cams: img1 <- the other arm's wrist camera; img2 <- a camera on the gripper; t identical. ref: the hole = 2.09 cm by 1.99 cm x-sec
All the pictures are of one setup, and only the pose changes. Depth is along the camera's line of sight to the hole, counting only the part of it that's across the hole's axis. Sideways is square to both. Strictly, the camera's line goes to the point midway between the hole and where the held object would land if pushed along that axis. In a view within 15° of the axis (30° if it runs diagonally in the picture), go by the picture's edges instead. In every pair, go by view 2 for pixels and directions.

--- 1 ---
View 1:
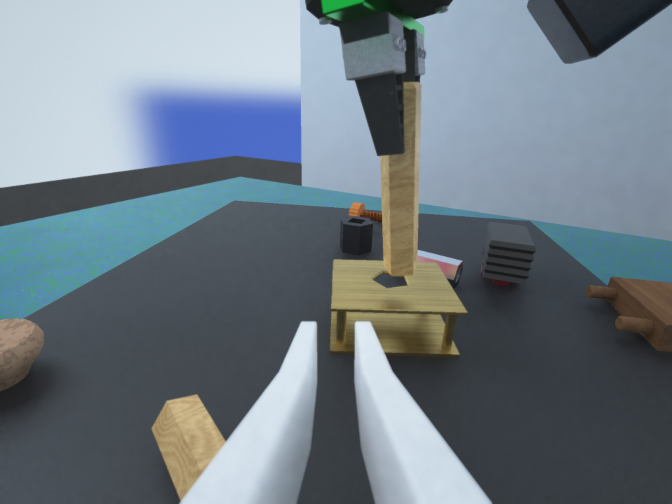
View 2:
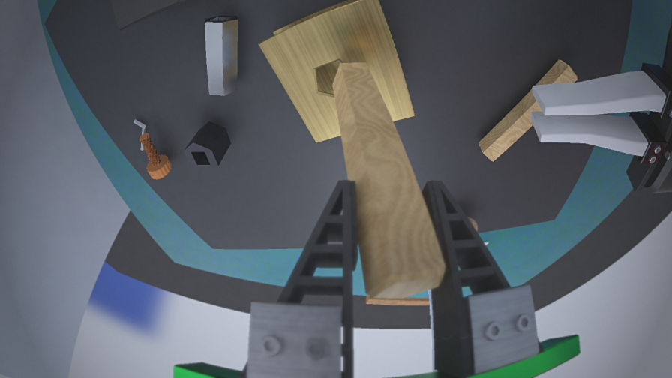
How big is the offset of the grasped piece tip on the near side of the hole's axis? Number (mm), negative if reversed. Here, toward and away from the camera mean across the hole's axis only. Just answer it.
8
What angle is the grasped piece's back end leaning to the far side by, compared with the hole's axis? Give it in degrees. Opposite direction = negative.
2.1
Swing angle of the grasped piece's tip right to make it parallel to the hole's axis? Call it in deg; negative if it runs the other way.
10.1
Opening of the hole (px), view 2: (334, 80)
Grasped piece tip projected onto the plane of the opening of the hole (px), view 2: (353, 68)
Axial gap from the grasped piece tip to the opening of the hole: 12 mm

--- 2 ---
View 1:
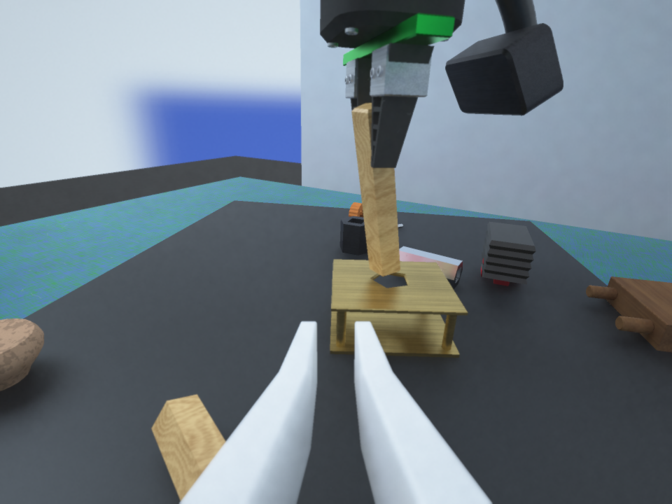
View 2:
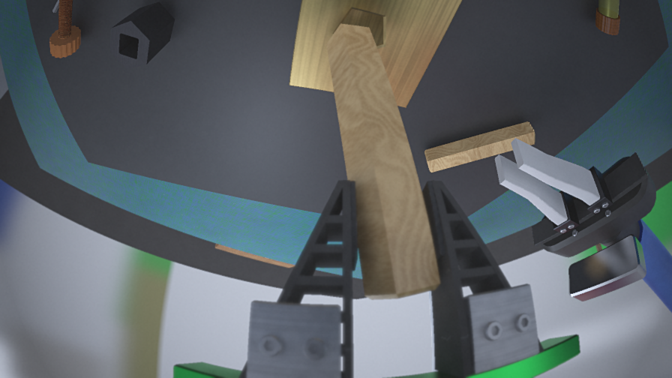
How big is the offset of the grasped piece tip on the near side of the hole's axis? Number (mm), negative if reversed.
-1
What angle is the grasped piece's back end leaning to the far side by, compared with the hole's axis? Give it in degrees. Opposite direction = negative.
12.8
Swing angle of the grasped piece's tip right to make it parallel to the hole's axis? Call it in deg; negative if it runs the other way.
5.6
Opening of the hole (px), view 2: (362, 32)
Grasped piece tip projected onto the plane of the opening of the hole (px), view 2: (349, 35)
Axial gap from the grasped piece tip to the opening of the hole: 4 mm

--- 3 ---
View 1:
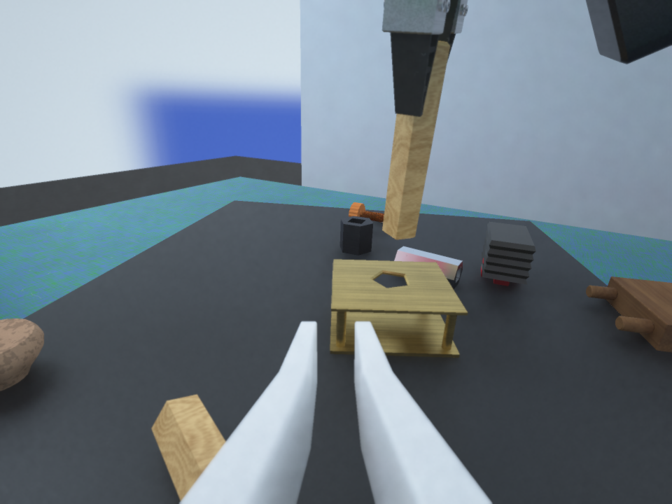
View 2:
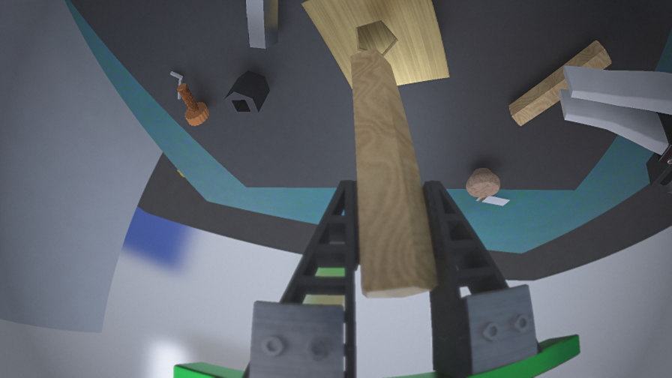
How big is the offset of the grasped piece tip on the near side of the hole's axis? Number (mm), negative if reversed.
2
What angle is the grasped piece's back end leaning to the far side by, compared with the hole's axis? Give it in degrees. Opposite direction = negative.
-5.7
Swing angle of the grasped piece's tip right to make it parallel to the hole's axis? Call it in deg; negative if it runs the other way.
9.4
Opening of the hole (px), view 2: (374, 39)
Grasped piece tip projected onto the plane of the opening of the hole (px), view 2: (373, 35)
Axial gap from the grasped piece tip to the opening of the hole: 28 mm

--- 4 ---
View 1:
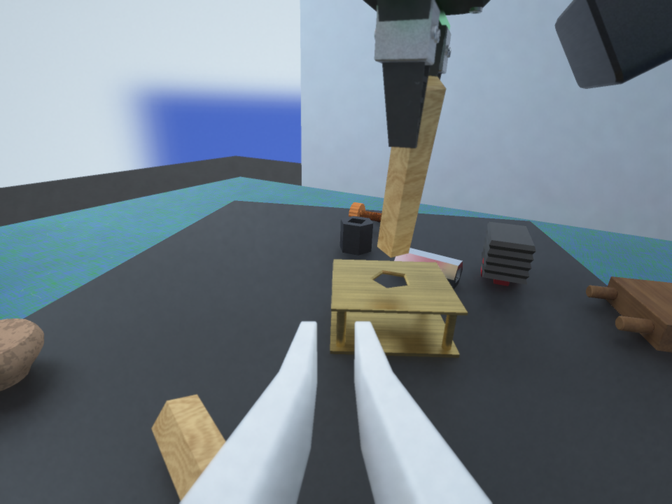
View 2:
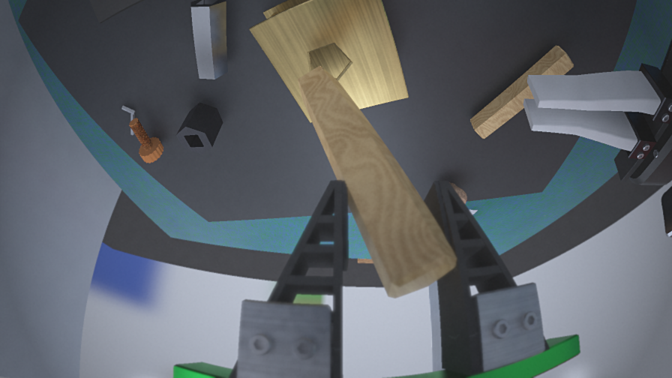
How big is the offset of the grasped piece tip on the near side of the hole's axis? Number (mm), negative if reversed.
-2
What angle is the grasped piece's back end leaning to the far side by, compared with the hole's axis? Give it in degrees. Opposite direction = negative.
-11.1
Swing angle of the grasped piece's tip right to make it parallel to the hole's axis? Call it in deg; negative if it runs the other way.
17.9
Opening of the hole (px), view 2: (328, 63)
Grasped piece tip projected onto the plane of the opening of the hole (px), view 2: (319, 65)
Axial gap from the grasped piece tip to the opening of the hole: 17 mm

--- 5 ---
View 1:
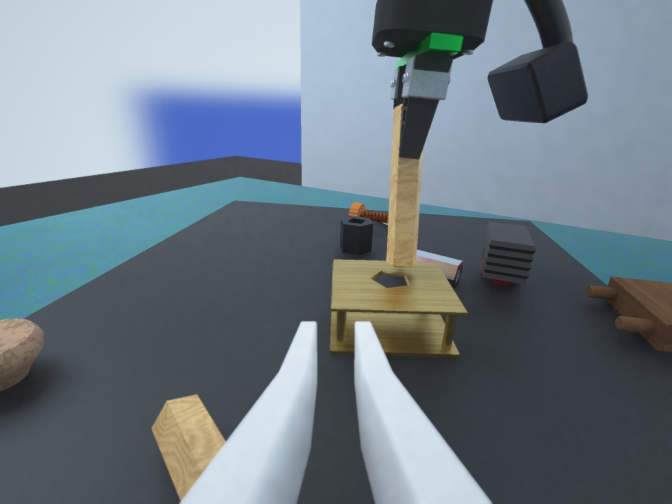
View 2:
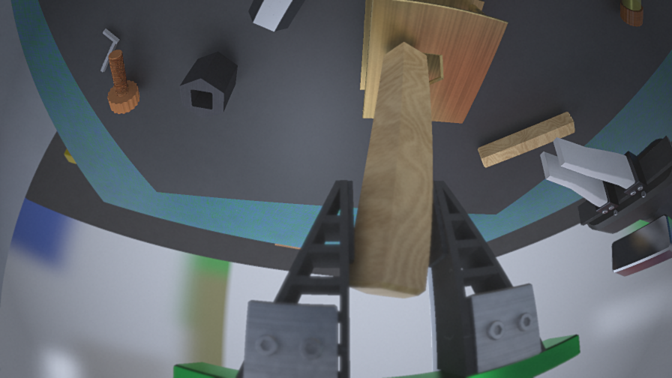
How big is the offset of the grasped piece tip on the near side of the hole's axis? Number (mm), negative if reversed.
12
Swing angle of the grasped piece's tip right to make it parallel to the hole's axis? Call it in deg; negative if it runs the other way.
-10.2
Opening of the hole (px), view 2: (423, 70)
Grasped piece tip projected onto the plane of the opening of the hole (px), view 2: (403, 54)
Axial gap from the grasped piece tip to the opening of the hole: 4 mm
